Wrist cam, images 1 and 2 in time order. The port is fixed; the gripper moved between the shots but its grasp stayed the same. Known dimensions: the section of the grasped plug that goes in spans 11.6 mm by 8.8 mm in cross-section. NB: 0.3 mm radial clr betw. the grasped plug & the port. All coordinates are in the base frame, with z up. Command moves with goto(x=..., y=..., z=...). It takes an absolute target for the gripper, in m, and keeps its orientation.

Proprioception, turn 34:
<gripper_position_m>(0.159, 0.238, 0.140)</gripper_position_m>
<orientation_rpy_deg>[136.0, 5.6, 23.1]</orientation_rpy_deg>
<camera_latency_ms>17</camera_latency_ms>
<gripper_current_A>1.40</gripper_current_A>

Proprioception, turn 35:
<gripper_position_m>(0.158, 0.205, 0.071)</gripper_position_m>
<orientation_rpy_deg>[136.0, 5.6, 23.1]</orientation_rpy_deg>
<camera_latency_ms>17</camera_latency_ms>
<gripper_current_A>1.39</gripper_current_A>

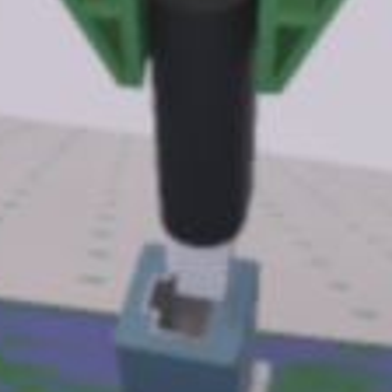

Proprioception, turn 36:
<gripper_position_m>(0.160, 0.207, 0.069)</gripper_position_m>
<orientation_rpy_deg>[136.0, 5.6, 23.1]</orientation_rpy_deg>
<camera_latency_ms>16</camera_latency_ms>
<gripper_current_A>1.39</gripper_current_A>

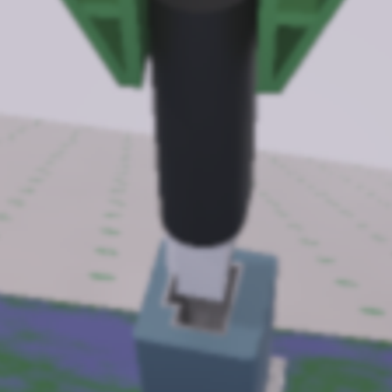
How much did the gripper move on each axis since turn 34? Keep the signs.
(0.001, -0.031, -0.071)
